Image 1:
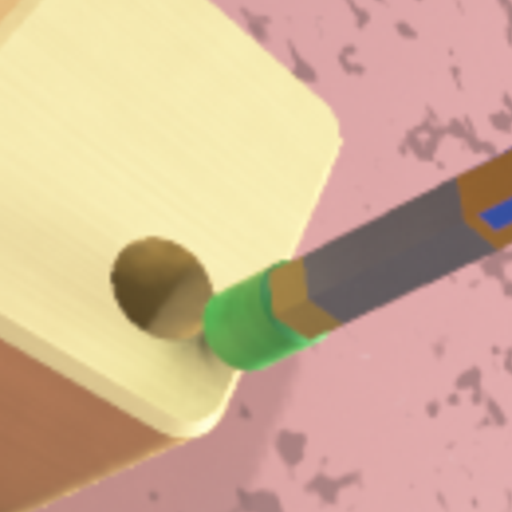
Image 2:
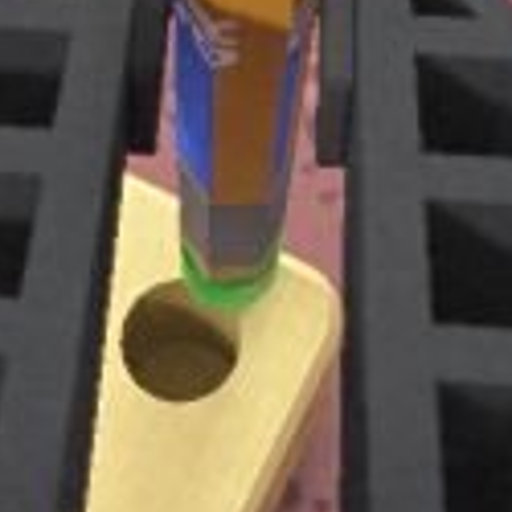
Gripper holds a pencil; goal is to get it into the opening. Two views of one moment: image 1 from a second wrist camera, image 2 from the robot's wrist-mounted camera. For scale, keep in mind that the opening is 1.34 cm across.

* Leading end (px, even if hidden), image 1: (237, 331)
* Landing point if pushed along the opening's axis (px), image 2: (229, 266)
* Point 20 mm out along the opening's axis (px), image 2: (177, 293)
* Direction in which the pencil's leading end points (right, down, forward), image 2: [-0.04, 0.47, 0.88]
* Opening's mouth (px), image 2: (180, 340)

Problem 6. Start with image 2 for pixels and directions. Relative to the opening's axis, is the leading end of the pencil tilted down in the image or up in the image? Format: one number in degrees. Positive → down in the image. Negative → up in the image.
-1
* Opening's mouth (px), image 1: (164, 288)
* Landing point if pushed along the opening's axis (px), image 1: (225, 337)

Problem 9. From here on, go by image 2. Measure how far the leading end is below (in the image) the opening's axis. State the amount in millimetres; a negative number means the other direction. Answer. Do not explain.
-8

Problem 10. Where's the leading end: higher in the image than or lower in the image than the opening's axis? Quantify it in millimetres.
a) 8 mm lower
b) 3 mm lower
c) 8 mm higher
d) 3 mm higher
c
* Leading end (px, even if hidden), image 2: (229, 261)
